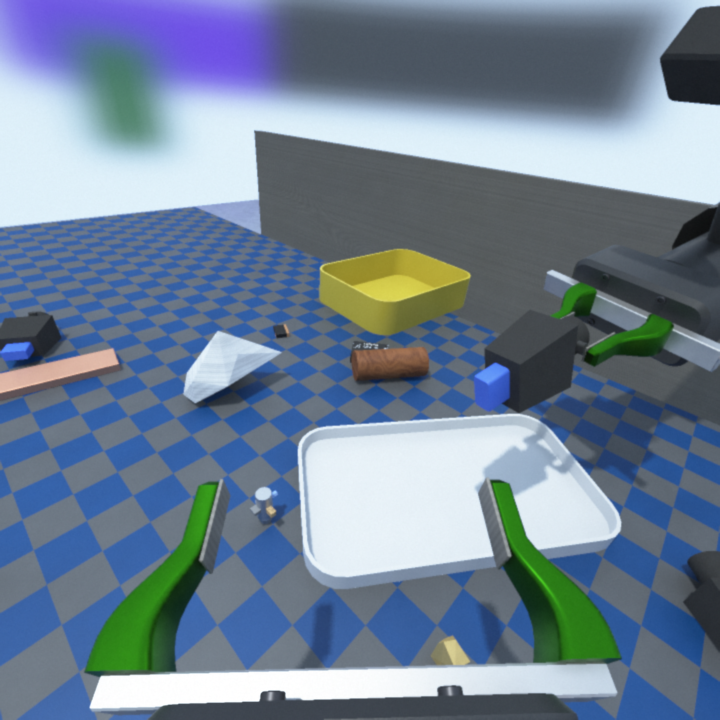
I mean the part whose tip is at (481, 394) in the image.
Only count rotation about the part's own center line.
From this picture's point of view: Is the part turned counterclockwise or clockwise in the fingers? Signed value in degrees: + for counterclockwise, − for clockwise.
9
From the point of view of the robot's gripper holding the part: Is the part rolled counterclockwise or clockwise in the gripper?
Clockwise
